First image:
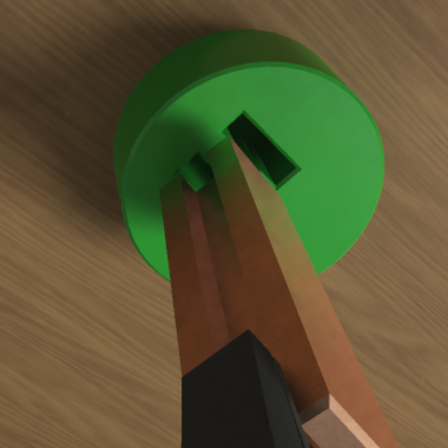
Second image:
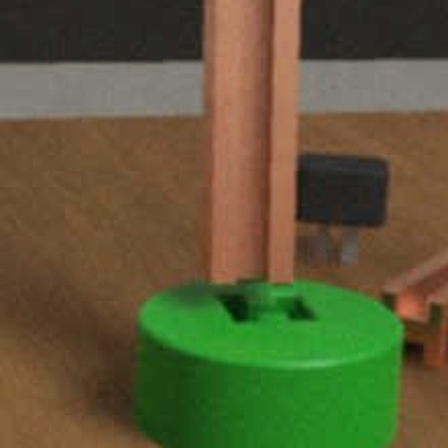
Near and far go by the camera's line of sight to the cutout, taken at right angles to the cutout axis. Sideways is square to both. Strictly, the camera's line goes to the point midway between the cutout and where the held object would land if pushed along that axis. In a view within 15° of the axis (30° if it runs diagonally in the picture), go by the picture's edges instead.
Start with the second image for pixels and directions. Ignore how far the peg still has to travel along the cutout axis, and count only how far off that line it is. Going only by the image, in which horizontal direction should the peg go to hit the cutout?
Rightward
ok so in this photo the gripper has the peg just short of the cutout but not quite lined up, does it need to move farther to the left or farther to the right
farther to the right
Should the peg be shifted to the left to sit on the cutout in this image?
No
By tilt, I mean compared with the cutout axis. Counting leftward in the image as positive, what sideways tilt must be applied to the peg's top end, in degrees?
-2°
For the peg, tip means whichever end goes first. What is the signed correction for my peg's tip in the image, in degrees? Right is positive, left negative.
-2°
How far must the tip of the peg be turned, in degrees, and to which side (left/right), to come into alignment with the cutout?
2 degrees, left
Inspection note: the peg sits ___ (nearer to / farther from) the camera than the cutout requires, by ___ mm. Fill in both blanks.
Farther from, 1 mm
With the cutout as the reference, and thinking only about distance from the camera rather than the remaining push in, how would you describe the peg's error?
Further from the camera than the target
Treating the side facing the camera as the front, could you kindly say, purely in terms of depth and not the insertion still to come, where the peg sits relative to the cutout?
Behind it
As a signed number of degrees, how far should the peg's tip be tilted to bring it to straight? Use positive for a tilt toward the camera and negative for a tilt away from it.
-7°
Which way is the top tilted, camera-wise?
Away from the camera.
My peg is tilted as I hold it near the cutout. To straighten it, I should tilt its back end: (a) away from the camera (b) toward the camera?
b
